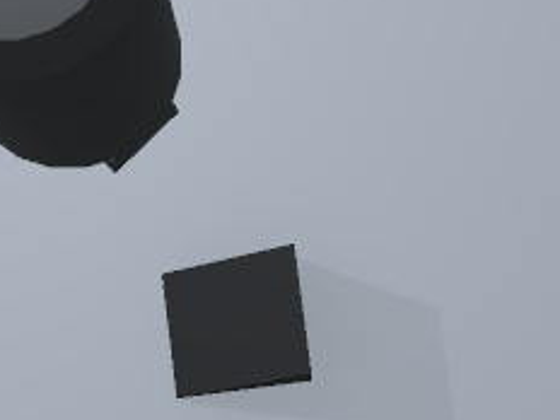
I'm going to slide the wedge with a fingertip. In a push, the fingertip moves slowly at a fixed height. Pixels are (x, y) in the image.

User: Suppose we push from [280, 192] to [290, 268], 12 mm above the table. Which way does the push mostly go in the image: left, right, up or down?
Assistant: down

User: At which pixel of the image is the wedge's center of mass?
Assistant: [253, 321]

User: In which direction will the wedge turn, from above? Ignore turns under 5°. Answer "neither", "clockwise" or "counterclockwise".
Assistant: clockwise
